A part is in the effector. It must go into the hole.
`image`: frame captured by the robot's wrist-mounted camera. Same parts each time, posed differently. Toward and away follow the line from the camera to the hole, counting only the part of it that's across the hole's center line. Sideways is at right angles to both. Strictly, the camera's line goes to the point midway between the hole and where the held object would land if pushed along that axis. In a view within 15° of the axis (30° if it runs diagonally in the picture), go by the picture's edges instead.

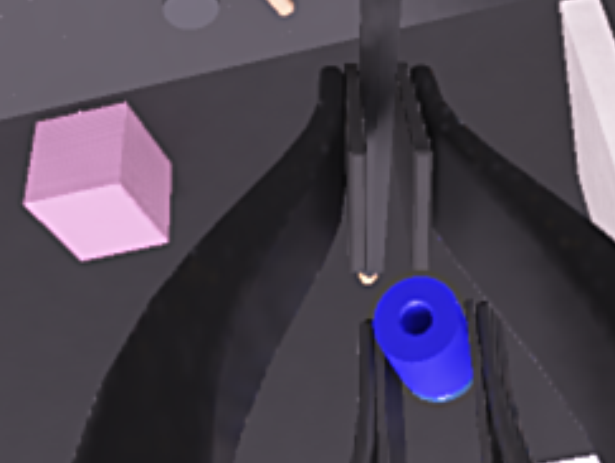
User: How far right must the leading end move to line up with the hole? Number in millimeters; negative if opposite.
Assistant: 6
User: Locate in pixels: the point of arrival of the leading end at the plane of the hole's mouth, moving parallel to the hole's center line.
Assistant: (391, 322)
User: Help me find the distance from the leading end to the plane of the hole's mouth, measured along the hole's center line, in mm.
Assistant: 20

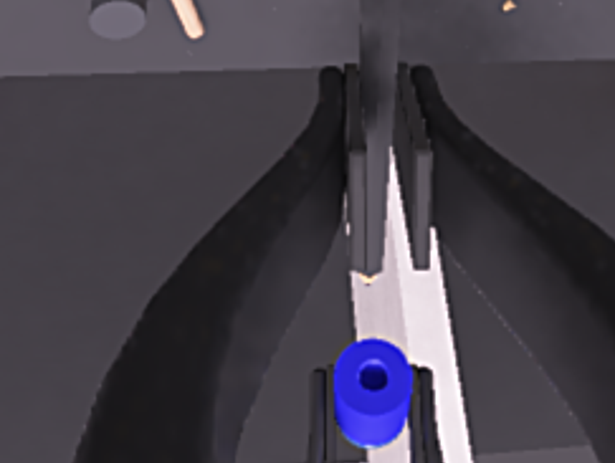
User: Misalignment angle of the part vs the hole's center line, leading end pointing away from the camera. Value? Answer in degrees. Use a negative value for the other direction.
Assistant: 0
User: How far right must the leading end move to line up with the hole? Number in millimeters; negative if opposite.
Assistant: 3
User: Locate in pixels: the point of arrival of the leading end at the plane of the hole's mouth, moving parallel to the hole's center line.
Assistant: (363, 386)
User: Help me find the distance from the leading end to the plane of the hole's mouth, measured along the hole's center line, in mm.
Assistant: 58

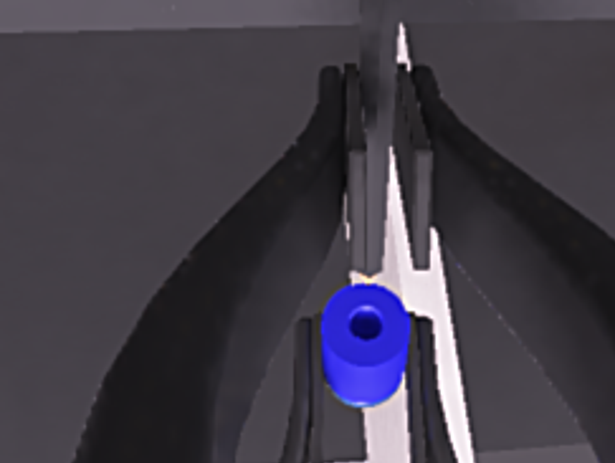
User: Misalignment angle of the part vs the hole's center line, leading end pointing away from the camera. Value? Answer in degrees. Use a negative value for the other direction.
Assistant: 0
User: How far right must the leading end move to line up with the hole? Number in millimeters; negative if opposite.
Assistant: 0
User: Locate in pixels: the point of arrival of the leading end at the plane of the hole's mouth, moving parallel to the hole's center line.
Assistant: (365, 323)
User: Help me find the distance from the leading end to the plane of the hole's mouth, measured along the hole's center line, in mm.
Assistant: 20

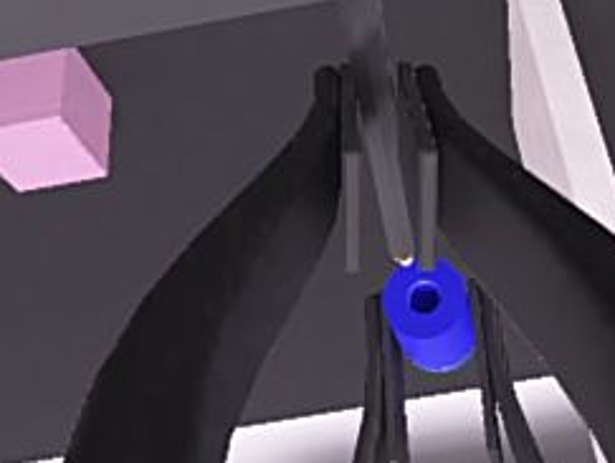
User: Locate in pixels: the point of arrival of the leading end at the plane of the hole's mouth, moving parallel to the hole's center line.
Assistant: (425, 309)
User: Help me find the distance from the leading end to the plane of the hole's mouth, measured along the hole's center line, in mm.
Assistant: 27

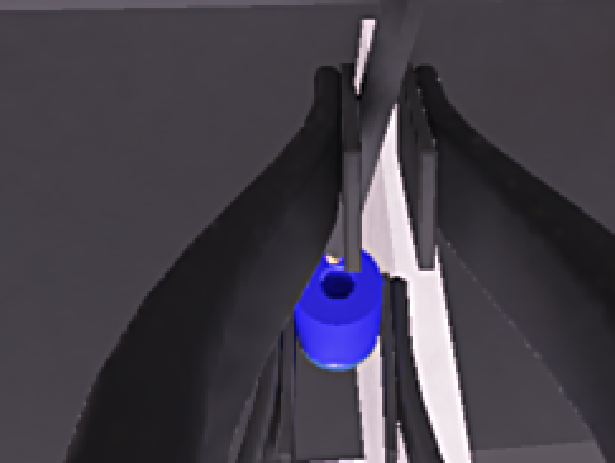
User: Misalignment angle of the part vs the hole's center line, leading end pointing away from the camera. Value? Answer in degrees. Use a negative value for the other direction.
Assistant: 5
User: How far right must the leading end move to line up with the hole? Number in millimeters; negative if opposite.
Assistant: 1
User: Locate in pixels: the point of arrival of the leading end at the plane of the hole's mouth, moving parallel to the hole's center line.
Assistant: (332, 282)
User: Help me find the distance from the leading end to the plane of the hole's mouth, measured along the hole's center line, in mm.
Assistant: 9

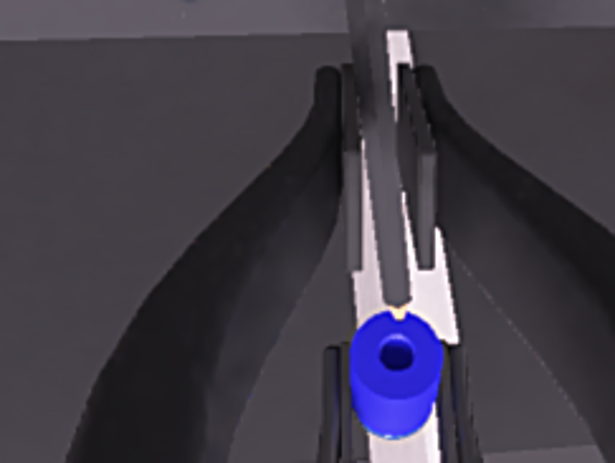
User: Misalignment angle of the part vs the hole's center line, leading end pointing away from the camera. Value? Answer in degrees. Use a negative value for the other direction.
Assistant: -7
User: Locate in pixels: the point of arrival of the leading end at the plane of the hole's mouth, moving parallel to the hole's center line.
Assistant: (396, 352)
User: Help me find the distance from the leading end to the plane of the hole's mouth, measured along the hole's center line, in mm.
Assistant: 16

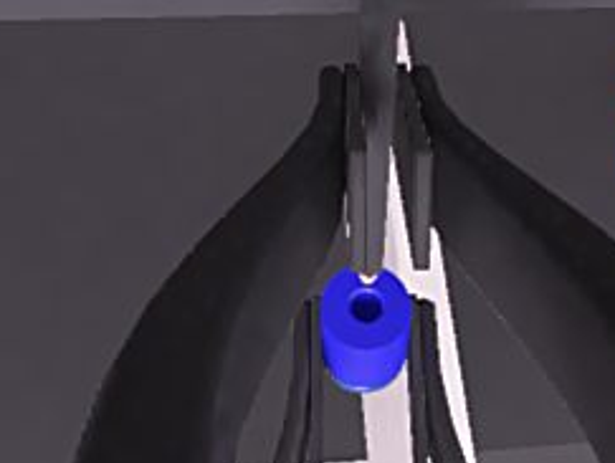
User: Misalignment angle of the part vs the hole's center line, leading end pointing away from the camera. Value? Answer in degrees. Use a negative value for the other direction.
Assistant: 0
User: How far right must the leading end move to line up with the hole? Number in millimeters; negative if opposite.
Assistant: 0
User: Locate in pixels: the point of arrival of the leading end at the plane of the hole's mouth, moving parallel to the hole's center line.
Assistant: (366, 306)
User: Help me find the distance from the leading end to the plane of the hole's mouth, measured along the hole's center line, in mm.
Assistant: 10

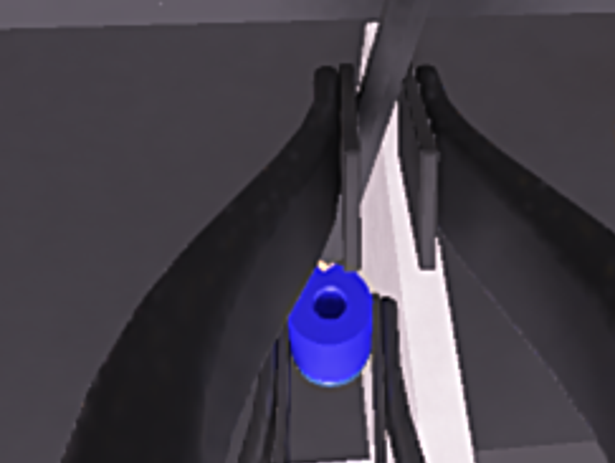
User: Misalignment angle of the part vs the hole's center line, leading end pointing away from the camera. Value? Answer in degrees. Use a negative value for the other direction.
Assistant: 3
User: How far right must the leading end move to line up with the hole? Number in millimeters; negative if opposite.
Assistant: 2
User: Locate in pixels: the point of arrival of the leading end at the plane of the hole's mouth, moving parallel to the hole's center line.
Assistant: (324, 316)
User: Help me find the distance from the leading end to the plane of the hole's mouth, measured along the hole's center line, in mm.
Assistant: 24
